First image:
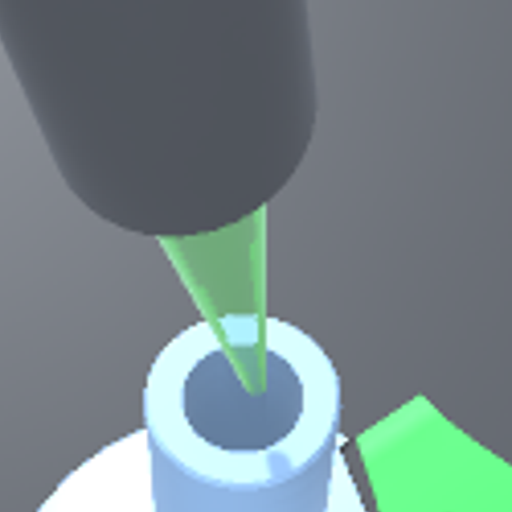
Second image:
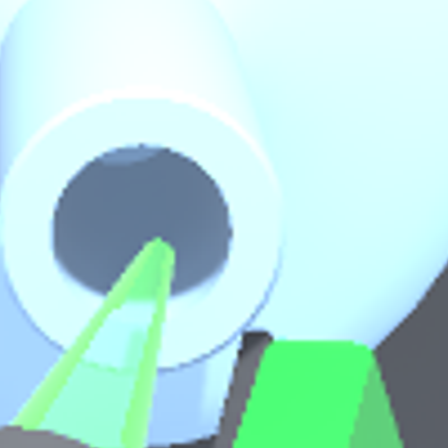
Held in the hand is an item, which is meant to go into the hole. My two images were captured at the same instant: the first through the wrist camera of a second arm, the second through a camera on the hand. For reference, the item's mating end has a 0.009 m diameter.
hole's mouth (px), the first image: [242, 397]
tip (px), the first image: [255, 383]
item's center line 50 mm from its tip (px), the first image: [162, 43]
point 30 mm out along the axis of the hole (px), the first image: [249, 163]
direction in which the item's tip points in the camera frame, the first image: [0.14, 0.18, 0.97]
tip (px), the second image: [158, 256]
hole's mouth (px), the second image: [141, 234]
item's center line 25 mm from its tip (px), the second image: [85, 427]
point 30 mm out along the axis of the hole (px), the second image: [163, 374]
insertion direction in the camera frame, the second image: [-0.02, -0.37, 0.93]
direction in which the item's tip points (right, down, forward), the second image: [0.16, -0.46, 0.87]
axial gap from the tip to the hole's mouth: 2.6 mm
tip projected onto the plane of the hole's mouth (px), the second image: [156, 245]
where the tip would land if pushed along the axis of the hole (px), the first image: [255, 400]

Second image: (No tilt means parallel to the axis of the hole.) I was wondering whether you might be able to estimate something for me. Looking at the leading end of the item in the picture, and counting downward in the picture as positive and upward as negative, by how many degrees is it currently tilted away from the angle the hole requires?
-6°

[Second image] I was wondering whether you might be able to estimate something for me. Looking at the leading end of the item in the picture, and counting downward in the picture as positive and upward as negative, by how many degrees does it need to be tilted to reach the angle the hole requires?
+6°

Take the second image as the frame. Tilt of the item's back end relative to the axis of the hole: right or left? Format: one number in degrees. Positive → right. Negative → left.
-10

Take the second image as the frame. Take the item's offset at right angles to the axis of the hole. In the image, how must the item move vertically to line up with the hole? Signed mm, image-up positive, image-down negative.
+0.6 mm

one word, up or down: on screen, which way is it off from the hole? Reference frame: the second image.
down

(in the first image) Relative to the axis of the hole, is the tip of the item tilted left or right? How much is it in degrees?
right, 6°
